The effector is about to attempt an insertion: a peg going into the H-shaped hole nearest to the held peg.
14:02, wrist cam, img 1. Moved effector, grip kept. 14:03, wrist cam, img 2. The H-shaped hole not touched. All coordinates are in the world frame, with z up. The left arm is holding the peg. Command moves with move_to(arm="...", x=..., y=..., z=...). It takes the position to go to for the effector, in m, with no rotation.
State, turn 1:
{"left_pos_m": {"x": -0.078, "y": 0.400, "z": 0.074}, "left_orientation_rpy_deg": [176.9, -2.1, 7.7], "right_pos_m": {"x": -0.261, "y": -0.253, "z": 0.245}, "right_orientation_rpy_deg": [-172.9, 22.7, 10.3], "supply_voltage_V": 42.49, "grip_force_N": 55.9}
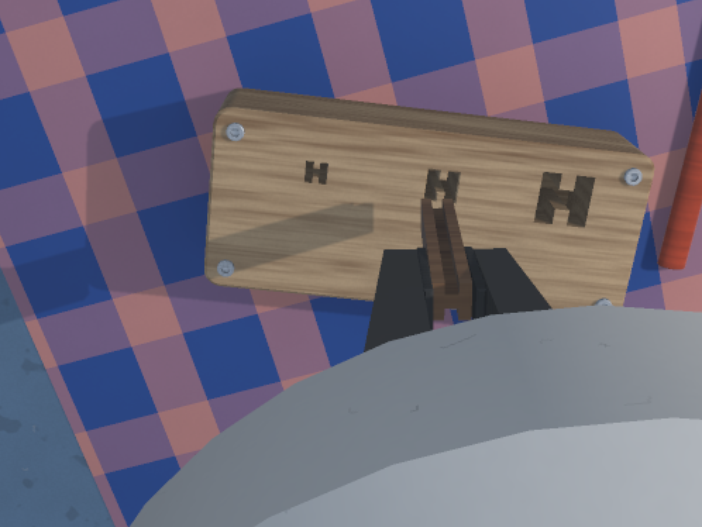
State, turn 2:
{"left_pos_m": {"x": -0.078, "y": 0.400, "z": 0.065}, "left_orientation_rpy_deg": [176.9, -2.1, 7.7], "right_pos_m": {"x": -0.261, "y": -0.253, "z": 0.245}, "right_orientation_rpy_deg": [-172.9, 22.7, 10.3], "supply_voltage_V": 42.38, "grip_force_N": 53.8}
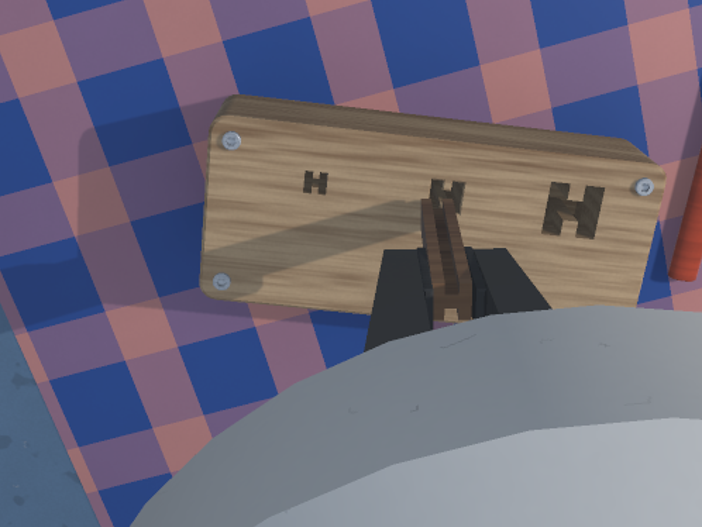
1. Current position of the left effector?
{"x": -0.078, "y": 0.400, "z": 0.065}

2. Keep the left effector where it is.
move_to(arm="left", x=-0.078, y=0.400, z=0.065)
